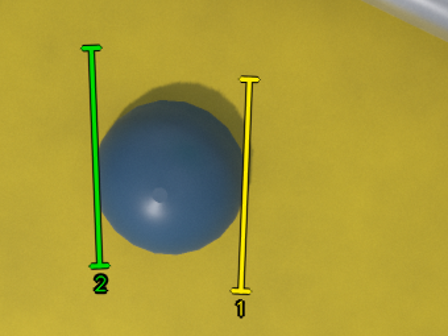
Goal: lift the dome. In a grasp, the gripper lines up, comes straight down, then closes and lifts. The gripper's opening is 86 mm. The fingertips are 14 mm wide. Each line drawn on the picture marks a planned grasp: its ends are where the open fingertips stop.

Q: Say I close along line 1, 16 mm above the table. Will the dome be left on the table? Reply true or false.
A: true
